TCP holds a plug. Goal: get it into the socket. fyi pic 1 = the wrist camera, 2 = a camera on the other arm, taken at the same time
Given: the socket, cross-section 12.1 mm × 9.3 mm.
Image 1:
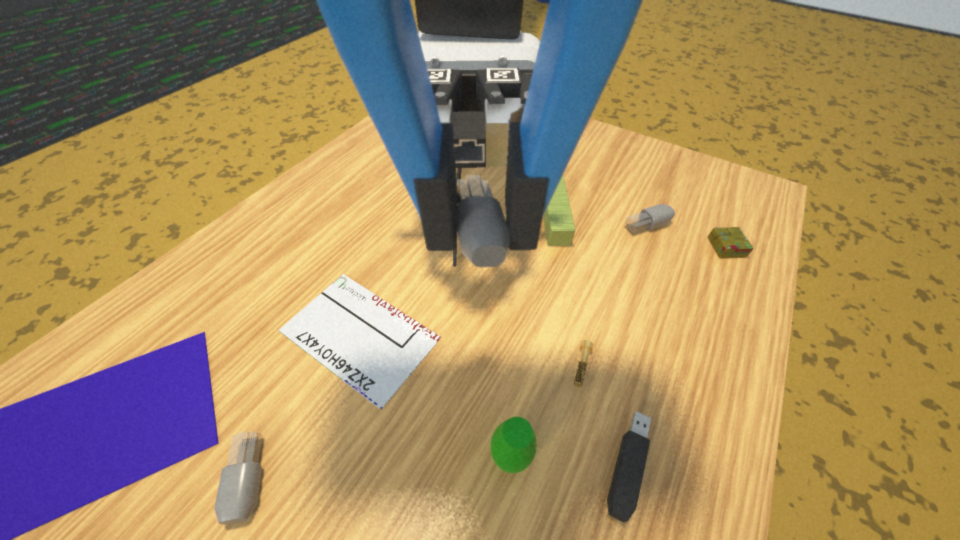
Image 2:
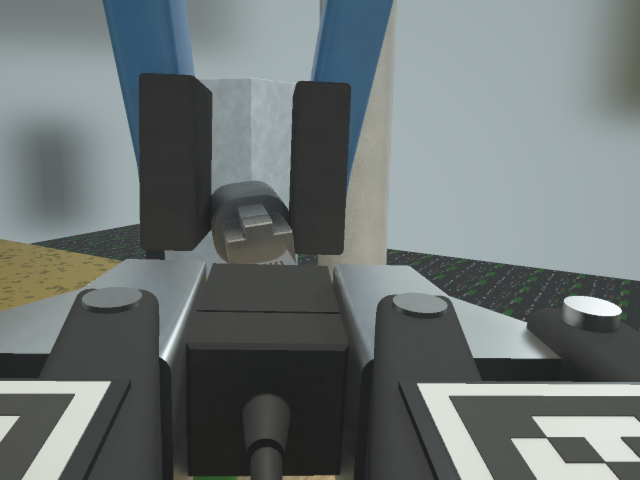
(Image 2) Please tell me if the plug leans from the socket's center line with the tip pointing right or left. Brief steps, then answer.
Tip at [262, 253]
30 mm back along its center line: [245, 214]
If it were straight, that would be at [265, 215]
The difference has a component of 20.3 px left
At about 4.46 px/mm, that's 20.3 / 4.46 = 4.6 mm
Its back end leans asin(4.6 / 30) = 9° that way, so its tip points right
Answer: Right
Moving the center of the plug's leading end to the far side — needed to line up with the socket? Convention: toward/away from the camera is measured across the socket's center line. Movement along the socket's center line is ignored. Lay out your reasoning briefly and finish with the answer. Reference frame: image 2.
Image 2: tip at [262, 253], socket at [269, 314]
Image 1: tip at [471, 187], socket at [468, 153]
Let g be the gap along the axis, d the offset away from image 2's camera, and s the offset to the right in image 2
s ≈ -1.5 mm
In image 2 it looks 10.5 mm out along the axis: 0.39 g - 0.92 d - 0.02 s = 10.5
In image 1 it looks 12.1 mm out along the axis: 0.51 g + 0.86 d + 0.06 s = 12.1
Solving: g = 25.1 mm, d = -0.7 mm
Answer: Yes
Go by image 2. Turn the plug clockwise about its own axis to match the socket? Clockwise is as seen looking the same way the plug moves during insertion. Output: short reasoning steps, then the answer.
Across its tip, its midline runs from [229, 259] to [294, 248]
Matched to the socket, that would run from [229, 254] to [295, 253]
So it's rolled about 9° clockwise
Answer: No
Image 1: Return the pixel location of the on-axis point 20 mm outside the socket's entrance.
[467, 181]
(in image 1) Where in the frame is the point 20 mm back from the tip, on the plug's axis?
[480, 220]
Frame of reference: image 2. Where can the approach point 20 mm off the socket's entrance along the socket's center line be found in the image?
[270, 267]
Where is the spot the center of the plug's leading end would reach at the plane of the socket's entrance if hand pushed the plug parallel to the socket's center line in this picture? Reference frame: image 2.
[258, 308]
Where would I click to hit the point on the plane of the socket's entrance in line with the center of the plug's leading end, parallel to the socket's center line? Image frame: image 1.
[471, 152]
